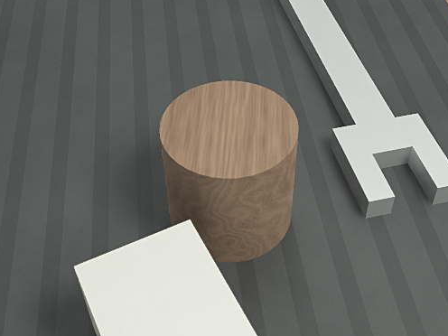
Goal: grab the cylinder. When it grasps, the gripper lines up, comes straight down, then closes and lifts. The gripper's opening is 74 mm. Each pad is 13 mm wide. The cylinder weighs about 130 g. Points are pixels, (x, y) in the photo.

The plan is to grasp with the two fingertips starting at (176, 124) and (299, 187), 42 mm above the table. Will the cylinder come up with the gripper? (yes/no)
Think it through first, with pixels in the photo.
Way in: clear.
The fingers overlap it by 22 mm from their tips.
Width at the pads: 64 mm
Once gripped, the pads press on it head-on.
Weight: about 130 g
Center of mass: (229, 171), 4 mm horizontally from the middle of where it's gripped
The pads can hold that.
Answer: yes
